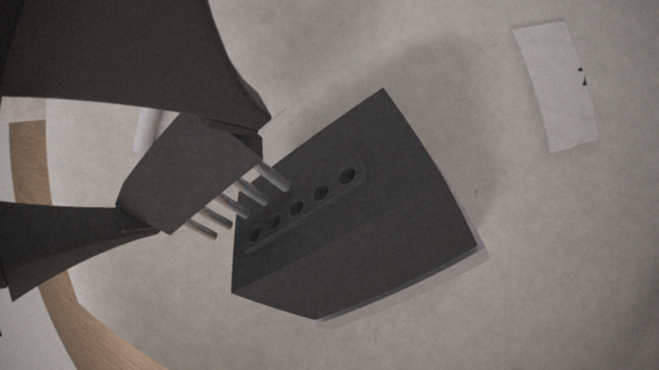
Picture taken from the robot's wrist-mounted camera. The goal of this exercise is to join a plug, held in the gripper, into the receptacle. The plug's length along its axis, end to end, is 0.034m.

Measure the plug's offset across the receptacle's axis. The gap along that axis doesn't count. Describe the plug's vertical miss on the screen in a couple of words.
Too far down

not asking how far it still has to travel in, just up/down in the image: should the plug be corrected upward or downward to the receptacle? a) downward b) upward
b

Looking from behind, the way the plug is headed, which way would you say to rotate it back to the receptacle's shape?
Clockwise.

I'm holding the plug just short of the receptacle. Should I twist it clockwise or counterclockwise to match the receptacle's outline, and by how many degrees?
Clockwise, 2 degrees.

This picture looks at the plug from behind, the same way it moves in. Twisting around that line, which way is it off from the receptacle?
Counterclockwise.

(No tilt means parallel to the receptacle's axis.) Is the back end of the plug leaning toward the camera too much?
Yes

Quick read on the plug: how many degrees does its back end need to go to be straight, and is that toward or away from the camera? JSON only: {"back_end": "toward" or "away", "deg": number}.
{"back_end": "away", "deg": 3}

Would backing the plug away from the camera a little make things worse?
Yes

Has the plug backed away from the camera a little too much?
Yes
